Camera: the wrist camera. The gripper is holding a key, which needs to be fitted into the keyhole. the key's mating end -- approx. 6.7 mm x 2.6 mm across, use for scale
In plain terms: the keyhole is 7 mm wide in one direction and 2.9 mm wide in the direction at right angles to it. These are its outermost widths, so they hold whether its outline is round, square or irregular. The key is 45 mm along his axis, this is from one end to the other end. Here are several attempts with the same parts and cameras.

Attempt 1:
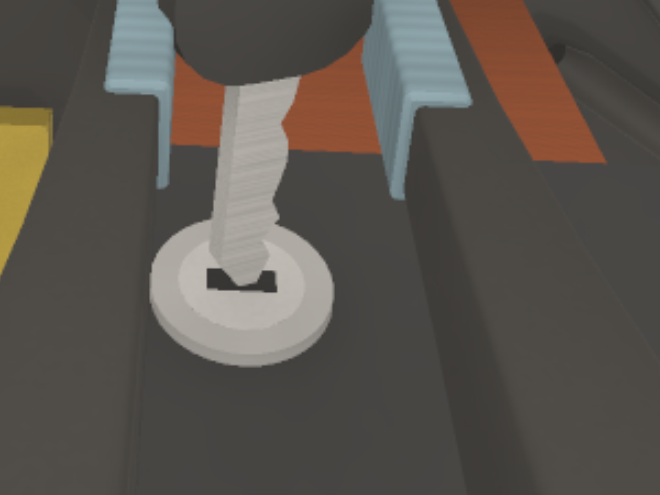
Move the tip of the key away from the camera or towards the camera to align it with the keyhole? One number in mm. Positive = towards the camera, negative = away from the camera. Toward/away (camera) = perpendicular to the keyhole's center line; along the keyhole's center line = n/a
0.0
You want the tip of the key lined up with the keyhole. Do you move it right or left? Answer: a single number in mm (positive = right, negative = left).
0.0
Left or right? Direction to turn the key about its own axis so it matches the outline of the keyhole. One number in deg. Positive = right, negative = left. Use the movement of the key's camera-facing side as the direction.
-26
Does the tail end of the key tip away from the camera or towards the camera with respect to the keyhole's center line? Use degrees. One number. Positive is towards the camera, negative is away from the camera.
-5
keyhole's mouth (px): (241, 280)

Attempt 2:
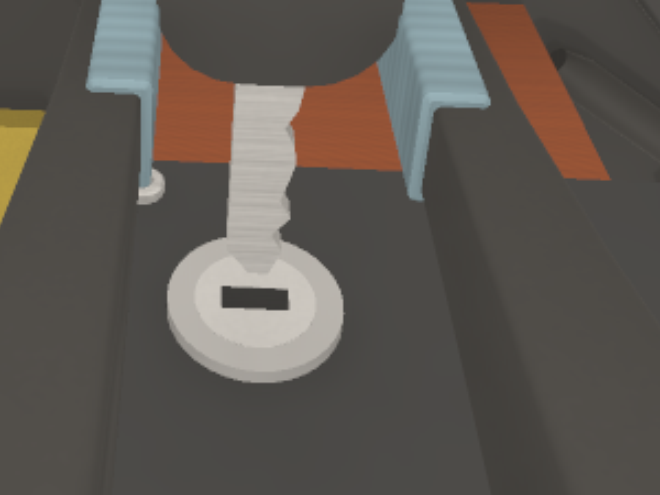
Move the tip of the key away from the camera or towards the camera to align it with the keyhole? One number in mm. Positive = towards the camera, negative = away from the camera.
0.0
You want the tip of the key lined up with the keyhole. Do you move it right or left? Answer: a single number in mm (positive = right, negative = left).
0.0
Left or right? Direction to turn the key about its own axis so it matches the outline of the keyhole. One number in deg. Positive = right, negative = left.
0
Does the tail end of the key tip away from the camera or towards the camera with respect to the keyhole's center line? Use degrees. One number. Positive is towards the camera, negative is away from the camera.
0
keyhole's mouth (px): (255, 298)
